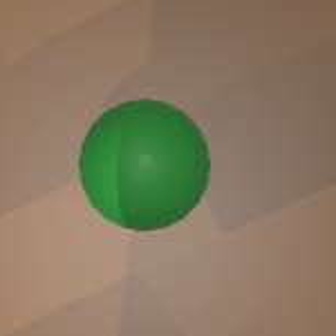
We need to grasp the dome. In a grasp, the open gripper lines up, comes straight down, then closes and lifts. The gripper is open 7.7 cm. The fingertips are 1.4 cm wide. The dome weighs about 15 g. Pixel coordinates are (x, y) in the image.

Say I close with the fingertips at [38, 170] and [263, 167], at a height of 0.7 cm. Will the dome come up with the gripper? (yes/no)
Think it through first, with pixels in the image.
Way in: clear.
The fingers overlap it by 1.6 cm from their tips.
Width at the pads: 4.3 cm
Once gripped, the pads press on it about 20° from head-on.
Weight: about 15 g
Center of mass: [144, 163], 0.2 cm horizontally from the middle of where it's gripped
The pads can hold that.
Answer: yes
